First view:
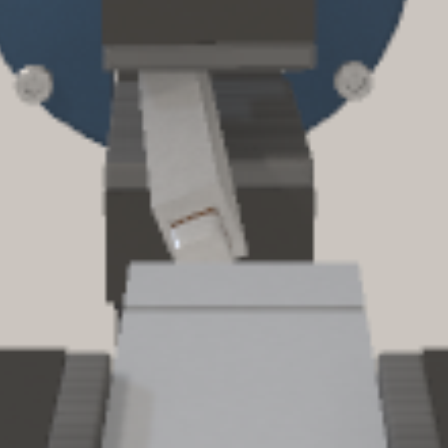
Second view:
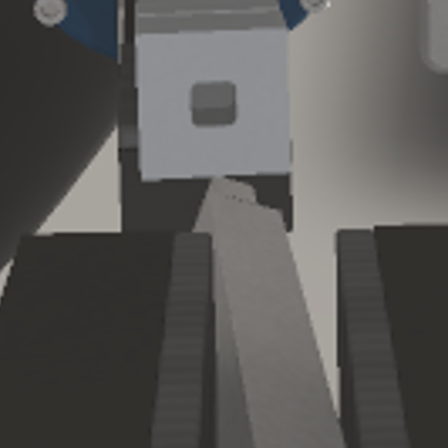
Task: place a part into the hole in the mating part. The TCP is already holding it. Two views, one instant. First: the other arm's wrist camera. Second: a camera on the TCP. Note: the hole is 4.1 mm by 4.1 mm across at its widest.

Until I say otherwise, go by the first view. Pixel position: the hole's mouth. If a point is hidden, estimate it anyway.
(244, 369)
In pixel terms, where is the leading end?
(205, 261)
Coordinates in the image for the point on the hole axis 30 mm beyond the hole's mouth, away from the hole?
(244, 191)
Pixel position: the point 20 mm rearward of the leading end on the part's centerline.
(187, 153)
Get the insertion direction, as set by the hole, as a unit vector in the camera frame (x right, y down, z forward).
[0.00, 0.21, -0.98]
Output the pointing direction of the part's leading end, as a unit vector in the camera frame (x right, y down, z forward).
[0.09, 0.24, -0.97]
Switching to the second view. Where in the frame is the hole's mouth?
(213, 104)
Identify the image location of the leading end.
(227, 199)
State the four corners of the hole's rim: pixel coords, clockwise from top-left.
(190, 83), (236, 81), (237, 125), (191, 127)
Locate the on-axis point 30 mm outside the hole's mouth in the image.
(233, 239)
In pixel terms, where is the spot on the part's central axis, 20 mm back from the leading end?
(255, 336)
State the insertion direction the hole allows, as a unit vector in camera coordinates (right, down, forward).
[-0.08, -0.17, 0.98]
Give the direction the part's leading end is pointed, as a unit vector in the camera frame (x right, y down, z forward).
[-0.12, -0.25, 0.96]
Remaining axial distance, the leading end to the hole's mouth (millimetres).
15.9 mm
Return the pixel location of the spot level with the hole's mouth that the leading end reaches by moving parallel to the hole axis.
(217, 132)
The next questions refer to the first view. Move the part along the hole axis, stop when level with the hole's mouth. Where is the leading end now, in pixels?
(199, 365)
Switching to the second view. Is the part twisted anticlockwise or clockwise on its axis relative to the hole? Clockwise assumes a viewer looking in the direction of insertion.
clockwise
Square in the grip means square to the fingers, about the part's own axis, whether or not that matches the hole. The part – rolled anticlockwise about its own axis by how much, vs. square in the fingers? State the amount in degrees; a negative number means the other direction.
-21
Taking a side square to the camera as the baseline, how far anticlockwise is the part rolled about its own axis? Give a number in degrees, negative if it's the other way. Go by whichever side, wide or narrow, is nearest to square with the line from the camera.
-30
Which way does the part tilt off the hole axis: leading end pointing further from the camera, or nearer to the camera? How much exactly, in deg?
5 deg nearer
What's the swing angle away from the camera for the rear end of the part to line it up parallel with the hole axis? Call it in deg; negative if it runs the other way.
-5
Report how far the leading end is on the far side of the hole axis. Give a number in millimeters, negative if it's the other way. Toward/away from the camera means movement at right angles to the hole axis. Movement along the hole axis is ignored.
2.7
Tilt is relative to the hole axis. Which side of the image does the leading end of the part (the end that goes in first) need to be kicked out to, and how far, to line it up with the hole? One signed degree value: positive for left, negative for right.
-2°
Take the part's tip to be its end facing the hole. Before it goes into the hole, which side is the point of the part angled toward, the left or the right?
It's angled toward the left.
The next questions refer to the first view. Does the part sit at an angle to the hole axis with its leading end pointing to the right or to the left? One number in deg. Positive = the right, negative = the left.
5
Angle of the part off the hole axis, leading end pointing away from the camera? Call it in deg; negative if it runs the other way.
2
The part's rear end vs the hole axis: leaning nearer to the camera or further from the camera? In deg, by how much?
2 deg nearer
